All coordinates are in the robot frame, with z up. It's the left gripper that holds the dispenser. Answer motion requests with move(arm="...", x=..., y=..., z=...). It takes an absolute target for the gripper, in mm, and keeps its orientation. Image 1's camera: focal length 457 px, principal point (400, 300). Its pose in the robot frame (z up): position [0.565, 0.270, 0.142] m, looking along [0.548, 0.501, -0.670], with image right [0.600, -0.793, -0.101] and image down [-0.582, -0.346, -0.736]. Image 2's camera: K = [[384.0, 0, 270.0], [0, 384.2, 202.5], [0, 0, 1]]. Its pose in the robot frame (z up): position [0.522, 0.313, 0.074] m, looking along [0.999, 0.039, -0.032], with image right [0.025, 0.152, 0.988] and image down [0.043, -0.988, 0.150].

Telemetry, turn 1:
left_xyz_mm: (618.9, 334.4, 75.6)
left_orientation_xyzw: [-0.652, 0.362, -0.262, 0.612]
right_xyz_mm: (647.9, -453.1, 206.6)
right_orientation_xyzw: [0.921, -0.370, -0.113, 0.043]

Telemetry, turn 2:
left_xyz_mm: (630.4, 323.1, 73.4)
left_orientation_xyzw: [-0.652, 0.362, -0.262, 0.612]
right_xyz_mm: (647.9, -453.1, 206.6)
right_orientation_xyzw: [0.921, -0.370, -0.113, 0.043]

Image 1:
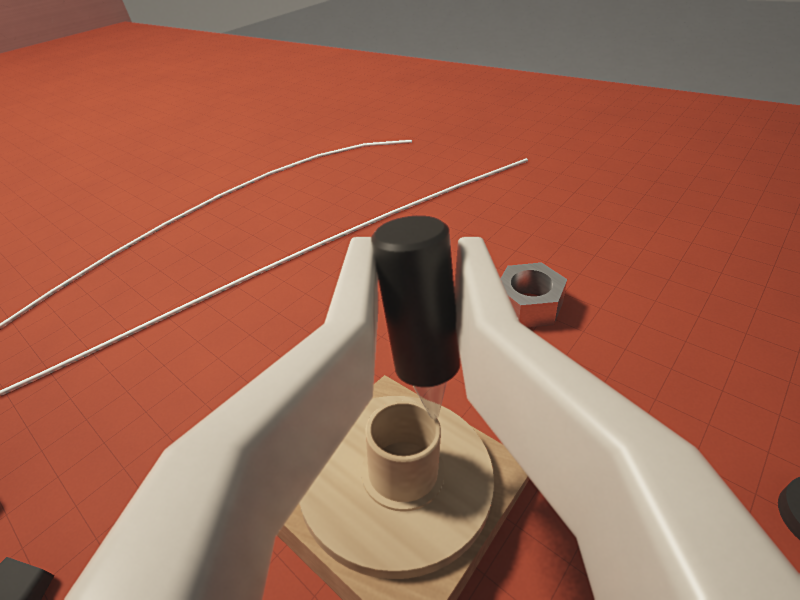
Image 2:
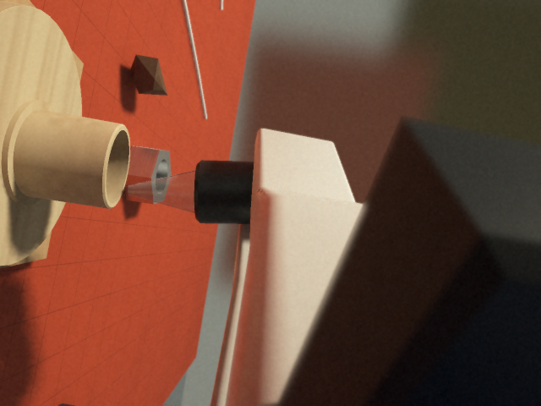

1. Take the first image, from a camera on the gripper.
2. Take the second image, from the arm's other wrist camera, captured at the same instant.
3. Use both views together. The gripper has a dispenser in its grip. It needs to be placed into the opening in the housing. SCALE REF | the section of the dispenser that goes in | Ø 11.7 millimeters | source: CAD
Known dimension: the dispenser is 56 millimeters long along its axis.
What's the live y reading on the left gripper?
323.1
